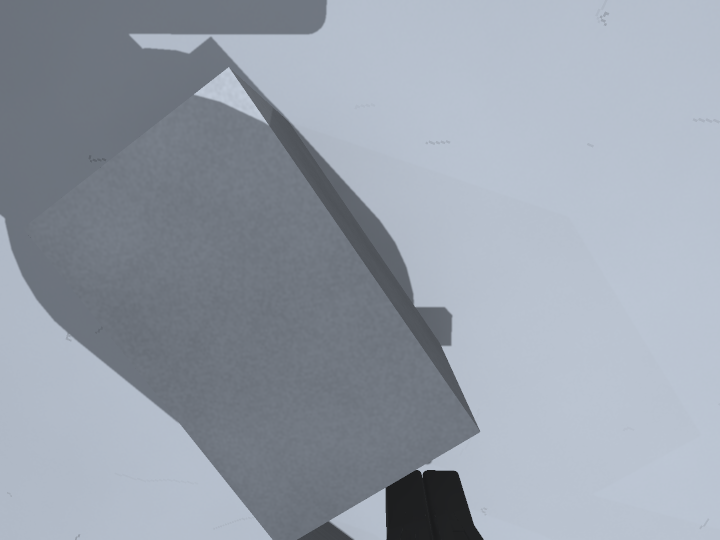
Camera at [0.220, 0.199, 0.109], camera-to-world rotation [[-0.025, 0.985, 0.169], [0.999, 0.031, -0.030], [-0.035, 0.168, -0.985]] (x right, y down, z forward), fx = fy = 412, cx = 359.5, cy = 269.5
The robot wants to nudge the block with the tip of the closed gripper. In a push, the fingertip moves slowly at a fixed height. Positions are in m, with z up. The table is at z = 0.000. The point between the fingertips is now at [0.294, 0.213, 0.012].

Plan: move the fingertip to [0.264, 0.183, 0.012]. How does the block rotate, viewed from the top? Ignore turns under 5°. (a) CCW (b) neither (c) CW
c
